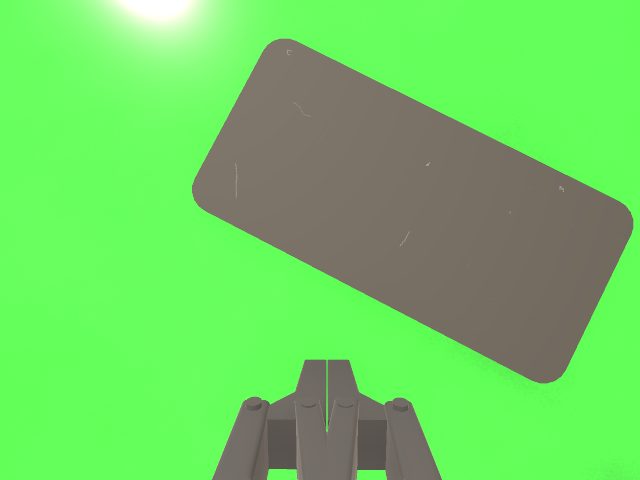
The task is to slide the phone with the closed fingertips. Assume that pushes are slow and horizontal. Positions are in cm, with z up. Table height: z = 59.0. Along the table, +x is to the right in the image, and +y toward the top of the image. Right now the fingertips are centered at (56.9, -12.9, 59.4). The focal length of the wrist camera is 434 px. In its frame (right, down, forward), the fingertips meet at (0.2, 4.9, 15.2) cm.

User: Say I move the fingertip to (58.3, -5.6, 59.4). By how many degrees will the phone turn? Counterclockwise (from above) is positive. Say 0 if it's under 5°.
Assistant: -28

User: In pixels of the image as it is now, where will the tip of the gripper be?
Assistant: (366, 173)

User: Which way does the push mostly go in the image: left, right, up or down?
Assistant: up

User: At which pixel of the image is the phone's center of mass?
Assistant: (408, 207)
